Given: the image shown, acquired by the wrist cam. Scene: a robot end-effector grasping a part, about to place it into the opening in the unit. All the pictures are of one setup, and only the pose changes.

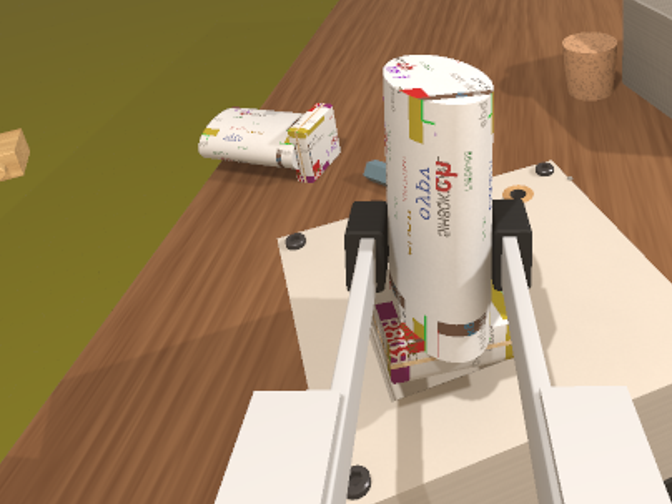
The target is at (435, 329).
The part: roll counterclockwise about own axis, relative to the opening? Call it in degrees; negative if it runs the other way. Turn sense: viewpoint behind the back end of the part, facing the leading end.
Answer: -2

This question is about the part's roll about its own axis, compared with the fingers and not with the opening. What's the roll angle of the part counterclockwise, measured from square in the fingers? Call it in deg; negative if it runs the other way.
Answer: 16

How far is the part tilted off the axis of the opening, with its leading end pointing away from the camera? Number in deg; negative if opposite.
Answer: -9

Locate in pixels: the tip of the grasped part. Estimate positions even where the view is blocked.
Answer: (438, 331)

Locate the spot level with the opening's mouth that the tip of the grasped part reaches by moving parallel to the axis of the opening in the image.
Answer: (441, 355)

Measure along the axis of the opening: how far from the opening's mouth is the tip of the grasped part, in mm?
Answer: 8 mm

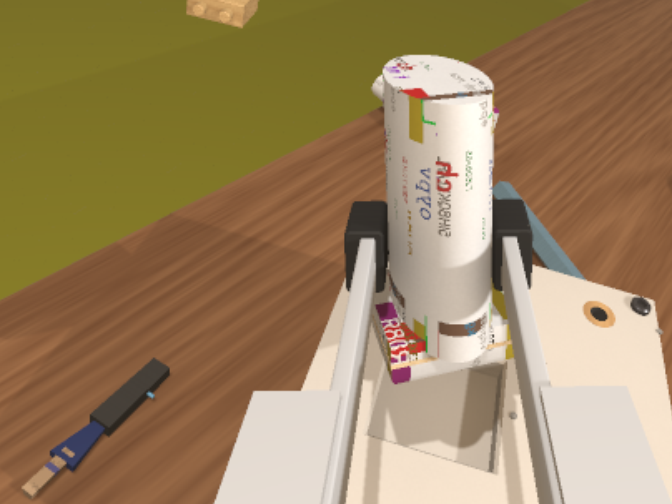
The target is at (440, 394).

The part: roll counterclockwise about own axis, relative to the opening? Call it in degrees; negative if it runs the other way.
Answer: 25

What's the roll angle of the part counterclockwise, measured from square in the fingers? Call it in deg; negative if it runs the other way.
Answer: 17

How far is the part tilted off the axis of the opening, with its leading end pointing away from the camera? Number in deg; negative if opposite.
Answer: -10

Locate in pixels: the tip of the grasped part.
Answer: (438, 331)

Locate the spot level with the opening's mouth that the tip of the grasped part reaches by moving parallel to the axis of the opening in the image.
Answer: (419, 389)

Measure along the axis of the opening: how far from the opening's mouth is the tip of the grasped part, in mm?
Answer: 22 mm

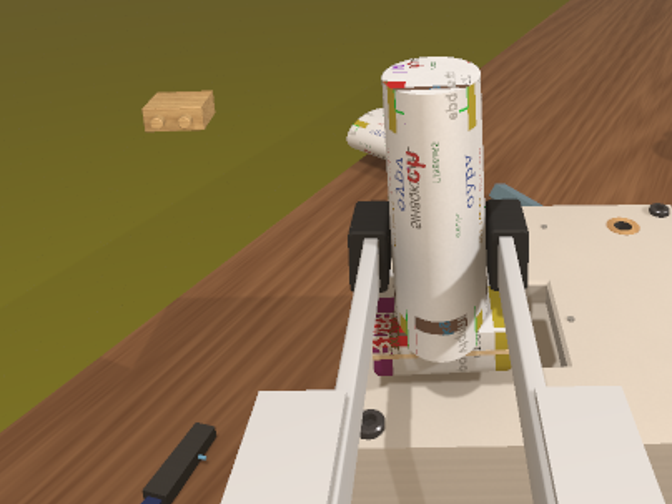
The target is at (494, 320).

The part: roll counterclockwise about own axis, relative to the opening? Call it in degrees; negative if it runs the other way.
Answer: 0

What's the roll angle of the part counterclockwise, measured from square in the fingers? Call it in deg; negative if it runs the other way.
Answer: 0

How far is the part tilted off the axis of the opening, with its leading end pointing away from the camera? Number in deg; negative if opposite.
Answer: -7

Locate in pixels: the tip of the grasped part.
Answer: (442, 335)

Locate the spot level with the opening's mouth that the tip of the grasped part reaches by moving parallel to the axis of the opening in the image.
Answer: (443, 343)

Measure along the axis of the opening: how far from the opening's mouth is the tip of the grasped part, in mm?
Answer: 2 mm

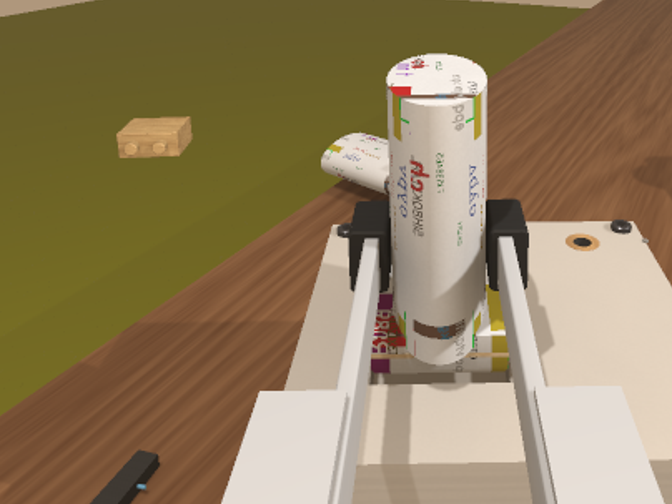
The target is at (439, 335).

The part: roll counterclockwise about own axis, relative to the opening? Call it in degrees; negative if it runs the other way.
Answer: 0

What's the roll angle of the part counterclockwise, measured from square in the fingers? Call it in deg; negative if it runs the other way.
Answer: 0

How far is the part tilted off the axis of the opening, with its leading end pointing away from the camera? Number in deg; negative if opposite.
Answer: 0

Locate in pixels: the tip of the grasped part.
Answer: (439, 331)

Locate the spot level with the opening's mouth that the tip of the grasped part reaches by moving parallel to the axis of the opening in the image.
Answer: (439, 335)

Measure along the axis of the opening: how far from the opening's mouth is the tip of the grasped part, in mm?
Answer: 1 mm
